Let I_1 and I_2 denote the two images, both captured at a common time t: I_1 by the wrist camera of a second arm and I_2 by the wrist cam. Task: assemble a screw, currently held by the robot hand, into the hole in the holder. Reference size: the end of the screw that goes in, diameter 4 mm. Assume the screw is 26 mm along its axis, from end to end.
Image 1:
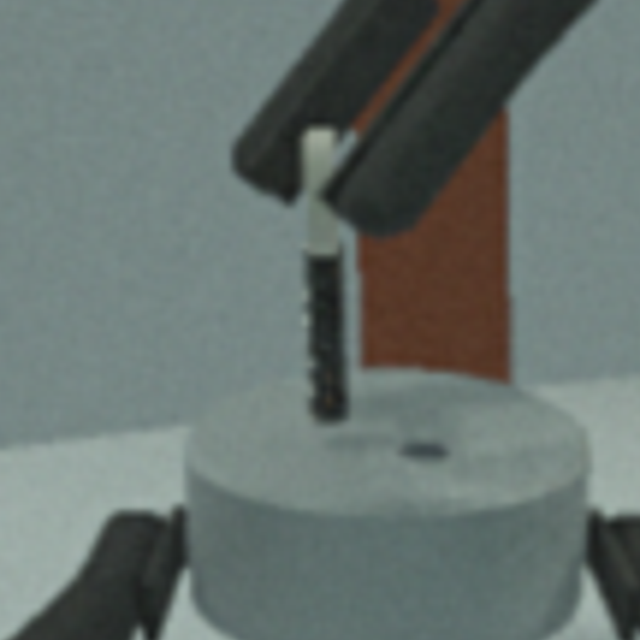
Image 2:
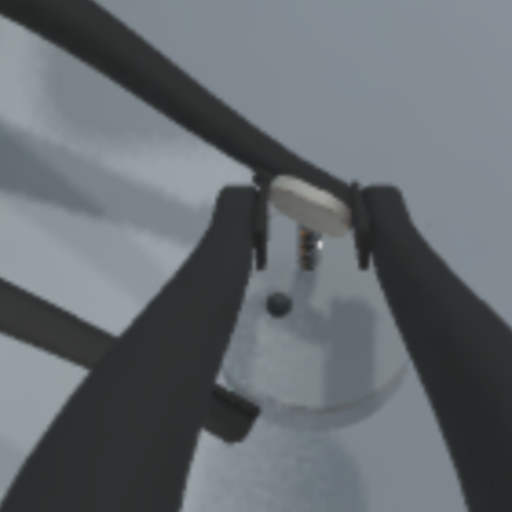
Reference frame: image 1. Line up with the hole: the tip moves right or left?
right

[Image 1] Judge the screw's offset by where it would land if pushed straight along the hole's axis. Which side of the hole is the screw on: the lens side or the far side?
the far side

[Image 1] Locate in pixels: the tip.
(328, 418)

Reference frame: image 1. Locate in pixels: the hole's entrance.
(424, 450)

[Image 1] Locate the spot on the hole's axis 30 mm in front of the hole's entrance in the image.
(430, 123)

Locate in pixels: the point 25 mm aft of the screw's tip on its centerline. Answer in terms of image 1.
(321, 149)

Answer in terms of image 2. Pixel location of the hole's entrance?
(278, 304)

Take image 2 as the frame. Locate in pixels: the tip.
(308, 261)

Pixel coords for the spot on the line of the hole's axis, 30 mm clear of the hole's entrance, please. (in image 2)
(275, 238)

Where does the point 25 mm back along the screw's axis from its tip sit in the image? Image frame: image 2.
(310, 197)

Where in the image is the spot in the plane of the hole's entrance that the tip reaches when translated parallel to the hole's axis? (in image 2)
(308, 266)

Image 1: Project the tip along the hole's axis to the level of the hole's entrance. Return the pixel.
(328, 444)

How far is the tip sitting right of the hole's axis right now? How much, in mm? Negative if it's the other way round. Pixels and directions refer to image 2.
5

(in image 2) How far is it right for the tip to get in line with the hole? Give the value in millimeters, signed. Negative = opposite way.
-5
